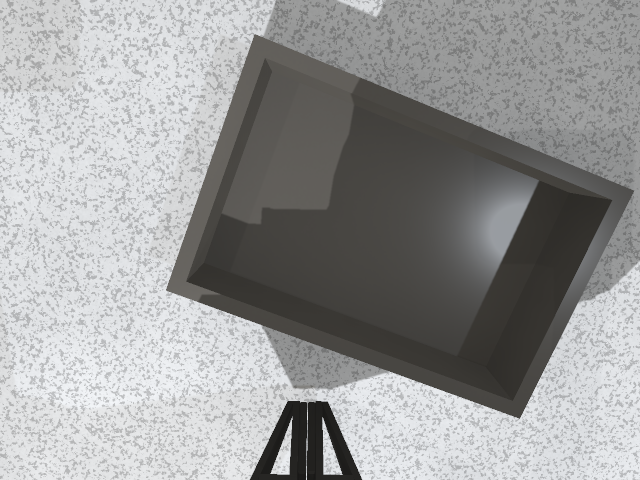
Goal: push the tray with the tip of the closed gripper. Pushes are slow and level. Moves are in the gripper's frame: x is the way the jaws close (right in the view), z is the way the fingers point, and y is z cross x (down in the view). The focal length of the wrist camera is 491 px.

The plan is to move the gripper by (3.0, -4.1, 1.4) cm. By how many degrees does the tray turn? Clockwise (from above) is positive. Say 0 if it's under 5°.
-22

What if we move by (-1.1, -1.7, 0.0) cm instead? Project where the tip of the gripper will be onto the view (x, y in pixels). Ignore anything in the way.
(270, 362)
